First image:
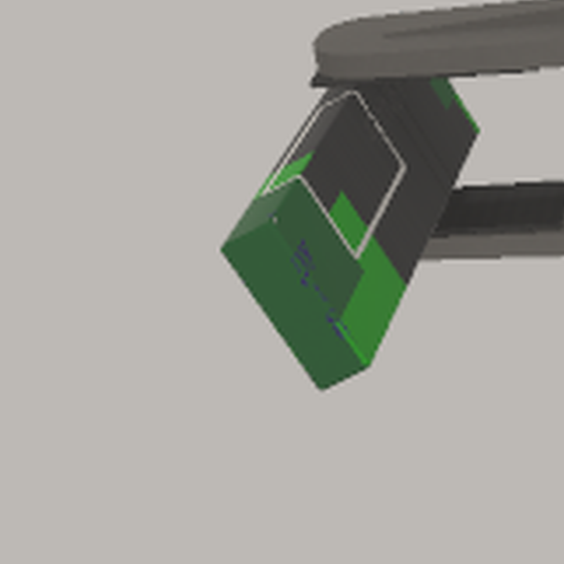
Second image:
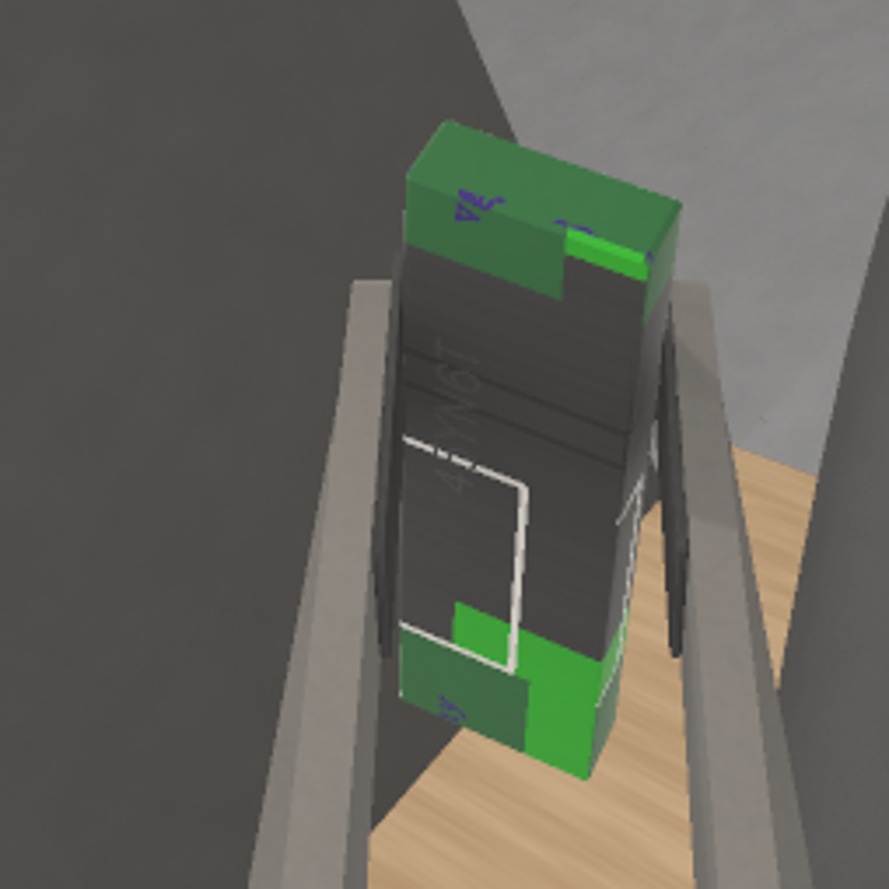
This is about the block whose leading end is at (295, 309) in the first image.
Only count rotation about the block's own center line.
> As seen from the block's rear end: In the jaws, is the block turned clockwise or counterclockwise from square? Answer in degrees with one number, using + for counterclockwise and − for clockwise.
-24
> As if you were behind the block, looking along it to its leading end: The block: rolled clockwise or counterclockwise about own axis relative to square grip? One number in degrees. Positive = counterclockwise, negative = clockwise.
-24
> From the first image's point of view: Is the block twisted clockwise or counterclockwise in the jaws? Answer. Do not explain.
Counterclockwise
